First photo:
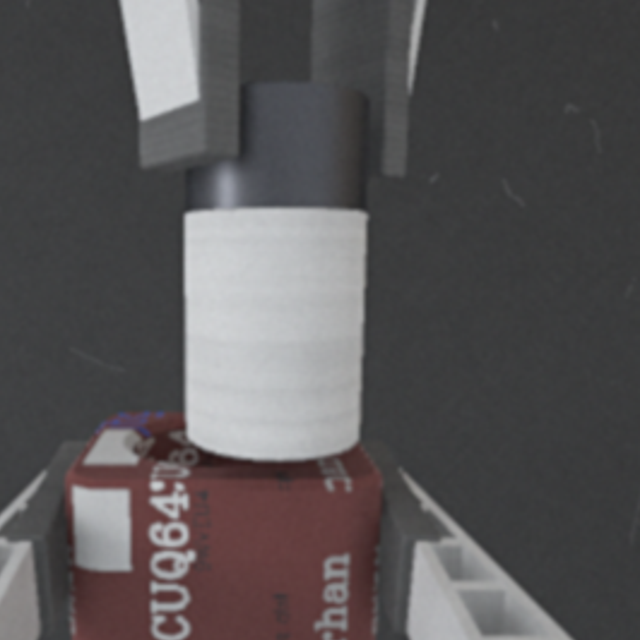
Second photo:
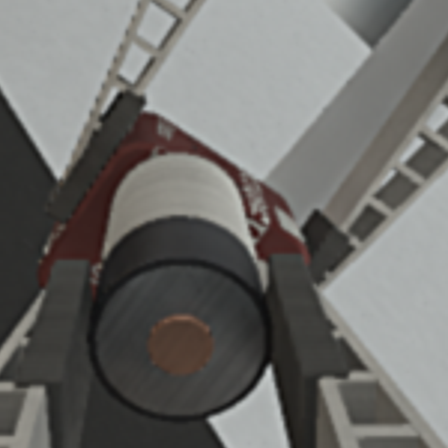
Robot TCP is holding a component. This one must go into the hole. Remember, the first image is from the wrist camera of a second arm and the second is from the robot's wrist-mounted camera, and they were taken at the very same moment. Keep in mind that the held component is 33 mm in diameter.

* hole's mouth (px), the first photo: x=210, y=438
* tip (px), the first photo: x=271, y=433
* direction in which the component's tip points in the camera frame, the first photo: [0.00, 0.99, 0.15]
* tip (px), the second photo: x=177, y=215
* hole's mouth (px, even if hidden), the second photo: x=179, y=279
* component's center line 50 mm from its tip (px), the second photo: x=179, y=312
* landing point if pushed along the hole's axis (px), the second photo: x=177, y=207
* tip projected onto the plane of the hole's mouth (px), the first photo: x=271, y=462
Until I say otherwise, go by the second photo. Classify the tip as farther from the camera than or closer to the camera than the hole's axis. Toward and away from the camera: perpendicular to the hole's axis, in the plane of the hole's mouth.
closer
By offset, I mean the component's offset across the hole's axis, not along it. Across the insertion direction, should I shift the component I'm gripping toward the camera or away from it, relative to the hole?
I should shift it away from the camera.
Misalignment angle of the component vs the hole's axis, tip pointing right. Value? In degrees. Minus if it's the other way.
0
